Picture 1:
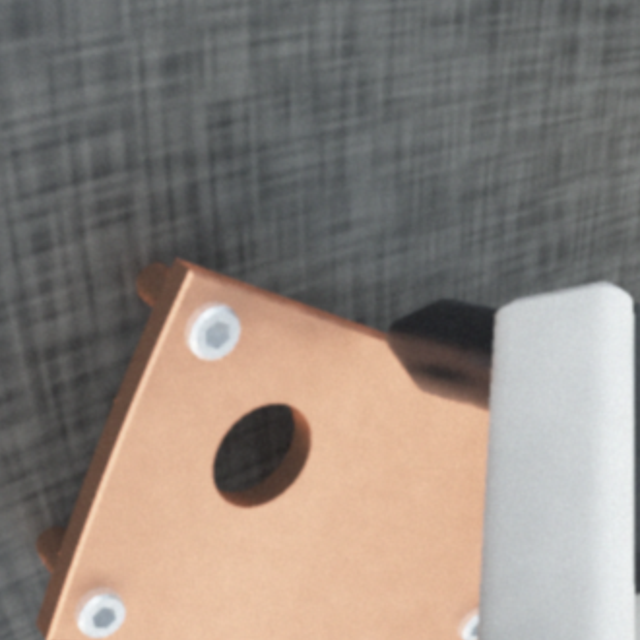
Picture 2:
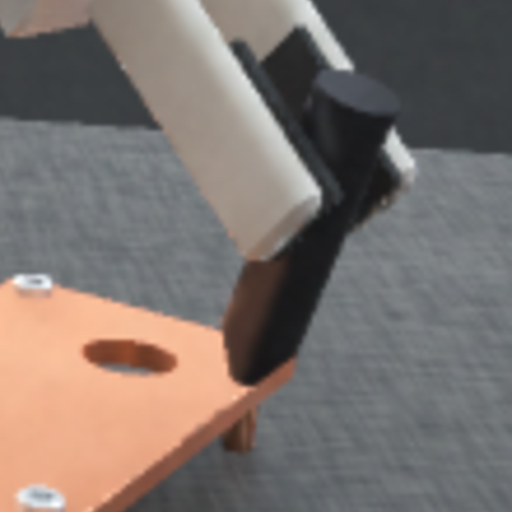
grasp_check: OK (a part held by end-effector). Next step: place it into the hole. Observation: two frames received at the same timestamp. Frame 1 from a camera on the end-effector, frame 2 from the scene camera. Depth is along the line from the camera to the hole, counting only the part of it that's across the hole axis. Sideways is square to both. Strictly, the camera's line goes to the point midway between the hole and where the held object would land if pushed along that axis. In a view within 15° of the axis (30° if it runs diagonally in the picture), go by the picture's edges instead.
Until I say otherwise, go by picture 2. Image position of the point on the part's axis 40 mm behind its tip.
(345, 126)

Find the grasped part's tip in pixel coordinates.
(242, 379)

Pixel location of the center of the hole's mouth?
(129, 357)

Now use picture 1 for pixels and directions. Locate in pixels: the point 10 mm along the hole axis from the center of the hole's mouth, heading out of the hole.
(306, 495)

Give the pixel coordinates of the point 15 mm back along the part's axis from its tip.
(492, 359)

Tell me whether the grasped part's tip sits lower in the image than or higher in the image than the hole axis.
higher

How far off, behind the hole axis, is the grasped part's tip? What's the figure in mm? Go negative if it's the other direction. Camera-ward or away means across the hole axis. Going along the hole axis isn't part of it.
2

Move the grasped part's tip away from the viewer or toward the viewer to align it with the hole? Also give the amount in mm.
toward, 2 mm

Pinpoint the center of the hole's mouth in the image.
(263, 456)

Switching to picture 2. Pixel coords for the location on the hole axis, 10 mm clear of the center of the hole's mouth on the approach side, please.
(139, 292)

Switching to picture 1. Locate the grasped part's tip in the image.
(397, 335)

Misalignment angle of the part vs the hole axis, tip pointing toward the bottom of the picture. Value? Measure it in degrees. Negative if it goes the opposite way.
14

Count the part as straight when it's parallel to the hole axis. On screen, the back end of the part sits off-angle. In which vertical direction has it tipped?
Up

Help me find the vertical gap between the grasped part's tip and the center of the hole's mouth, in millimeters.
4 mm

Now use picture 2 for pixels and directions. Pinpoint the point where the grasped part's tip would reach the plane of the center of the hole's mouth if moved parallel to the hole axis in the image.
(237, 408)

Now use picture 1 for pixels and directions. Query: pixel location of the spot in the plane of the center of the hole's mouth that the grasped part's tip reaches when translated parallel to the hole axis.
(376, 322)

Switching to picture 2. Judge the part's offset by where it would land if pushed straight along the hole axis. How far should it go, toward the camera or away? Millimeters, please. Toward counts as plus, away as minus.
-15 mm

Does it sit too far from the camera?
No.
